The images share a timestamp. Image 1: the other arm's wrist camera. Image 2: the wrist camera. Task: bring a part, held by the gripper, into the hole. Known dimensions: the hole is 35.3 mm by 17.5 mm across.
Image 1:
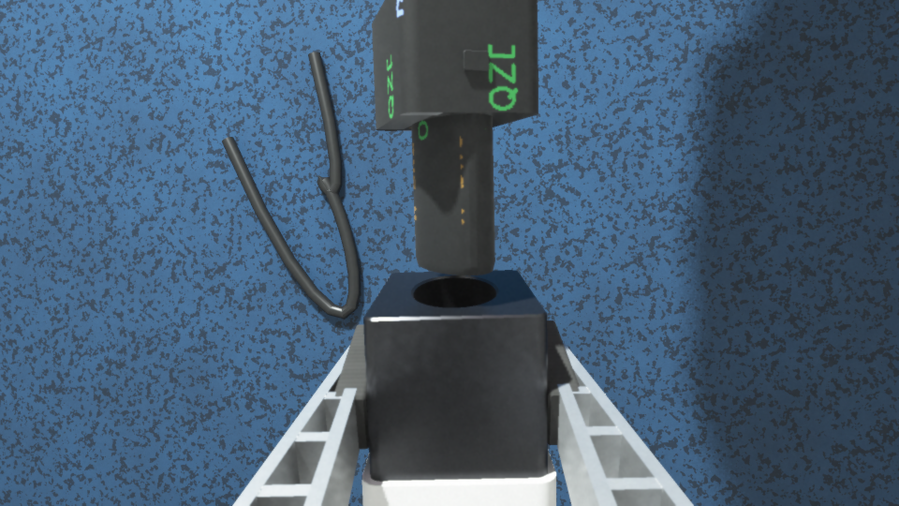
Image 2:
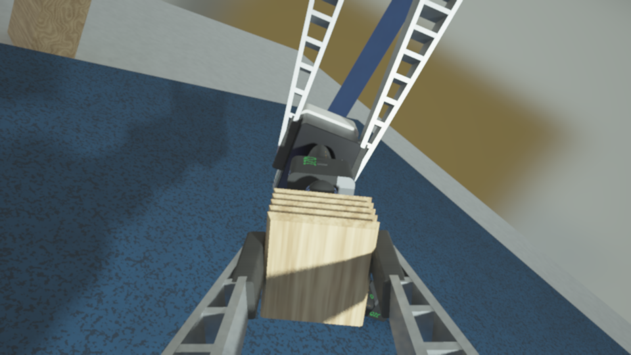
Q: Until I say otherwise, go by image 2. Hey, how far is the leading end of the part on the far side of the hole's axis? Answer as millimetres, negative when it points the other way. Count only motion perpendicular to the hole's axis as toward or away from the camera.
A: -3.6
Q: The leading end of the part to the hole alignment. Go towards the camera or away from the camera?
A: Away
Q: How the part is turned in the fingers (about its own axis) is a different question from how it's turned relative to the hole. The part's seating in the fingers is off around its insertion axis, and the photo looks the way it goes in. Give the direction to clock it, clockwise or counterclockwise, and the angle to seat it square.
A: counterclockwise, 6°
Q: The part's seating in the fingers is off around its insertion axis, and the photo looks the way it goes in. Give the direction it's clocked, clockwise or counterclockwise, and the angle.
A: clockwise, 6°
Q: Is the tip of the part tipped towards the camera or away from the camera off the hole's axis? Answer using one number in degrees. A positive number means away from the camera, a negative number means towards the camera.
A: -1
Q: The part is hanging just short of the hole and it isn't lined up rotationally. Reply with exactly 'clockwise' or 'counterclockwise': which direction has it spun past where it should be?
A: counterclockwise
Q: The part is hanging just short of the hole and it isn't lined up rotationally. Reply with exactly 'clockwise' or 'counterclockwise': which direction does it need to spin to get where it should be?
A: clockwise
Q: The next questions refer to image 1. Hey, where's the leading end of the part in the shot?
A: (453, 265)
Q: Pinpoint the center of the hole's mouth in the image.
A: (454, 289)
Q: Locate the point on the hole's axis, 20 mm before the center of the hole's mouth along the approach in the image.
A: (452, 194)
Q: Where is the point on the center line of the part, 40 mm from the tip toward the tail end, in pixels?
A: (448, 64)
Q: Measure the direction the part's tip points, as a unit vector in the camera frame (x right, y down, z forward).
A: [0.03, 0.99, 0.11]
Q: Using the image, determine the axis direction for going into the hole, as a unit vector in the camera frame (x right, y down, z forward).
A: [0.02, 0.99, 0.13]
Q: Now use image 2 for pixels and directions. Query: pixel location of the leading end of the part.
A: (317, 174)
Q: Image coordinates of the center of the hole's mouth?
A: (314, 177)
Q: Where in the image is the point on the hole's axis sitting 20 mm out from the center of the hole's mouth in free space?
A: (314, 191)
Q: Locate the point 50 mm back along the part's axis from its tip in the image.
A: (317, 216)
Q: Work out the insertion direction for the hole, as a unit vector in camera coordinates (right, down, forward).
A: [0.00, -0.32, 0.95]
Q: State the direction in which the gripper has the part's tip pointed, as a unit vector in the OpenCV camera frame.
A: [0.01, -0.33, 0.94]
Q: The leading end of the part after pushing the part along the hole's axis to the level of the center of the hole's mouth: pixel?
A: (317, 171)
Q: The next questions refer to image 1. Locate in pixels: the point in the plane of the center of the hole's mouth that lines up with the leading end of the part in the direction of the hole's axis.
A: (454, 293)
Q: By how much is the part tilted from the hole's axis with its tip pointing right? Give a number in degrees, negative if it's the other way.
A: 0
